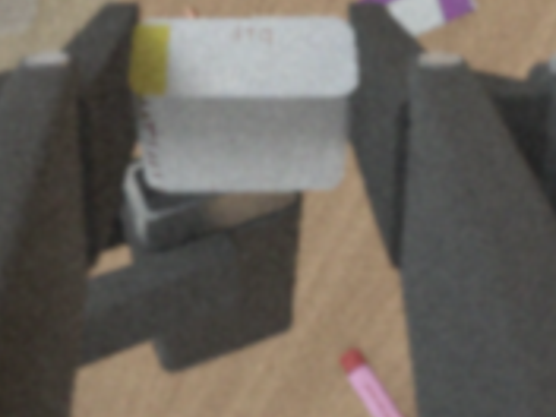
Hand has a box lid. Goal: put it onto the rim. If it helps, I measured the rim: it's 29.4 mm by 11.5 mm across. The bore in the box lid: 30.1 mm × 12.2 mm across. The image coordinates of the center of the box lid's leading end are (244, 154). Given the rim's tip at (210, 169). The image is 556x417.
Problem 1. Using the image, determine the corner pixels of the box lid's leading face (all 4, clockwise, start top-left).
(150, 118), (339, 117), (344, 190), (145, 191)
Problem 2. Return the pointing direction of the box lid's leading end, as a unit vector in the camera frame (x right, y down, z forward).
[0.00, 0.69, 0.72]
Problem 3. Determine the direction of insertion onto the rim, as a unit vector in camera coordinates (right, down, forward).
[-0.01, 0.72, 0.70]
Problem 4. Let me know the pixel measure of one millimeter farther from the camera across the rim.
4.8
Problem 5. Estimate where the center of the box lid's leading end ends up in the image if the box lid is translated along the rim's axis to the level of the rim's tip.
(245, 177)
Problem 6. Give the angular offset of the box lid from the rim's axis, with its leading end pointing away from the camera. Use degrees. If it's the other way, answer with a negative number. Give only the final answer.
2.1
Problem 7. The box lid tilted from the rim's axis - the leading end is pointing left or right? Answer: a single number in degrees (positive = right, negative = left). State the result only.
0.5
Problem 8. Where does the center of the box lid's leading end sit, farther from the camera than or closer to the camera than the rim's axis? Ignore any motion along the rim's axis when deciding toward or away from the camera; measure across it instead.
closer
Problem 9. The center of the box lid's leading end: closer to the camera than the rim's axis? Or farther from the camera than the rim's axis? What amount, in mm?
closer, 1.9 mm
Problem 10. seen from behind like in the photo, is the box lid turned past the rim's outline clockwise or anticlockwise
clockwise
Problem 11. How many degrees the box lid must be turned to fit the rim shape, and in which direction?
22.6° counterclockwise
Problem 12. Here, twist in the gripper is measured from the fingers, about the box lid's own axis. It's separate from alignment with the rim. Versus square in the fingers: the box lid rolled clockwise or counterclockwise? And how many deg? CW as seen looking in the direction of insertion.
0.0°
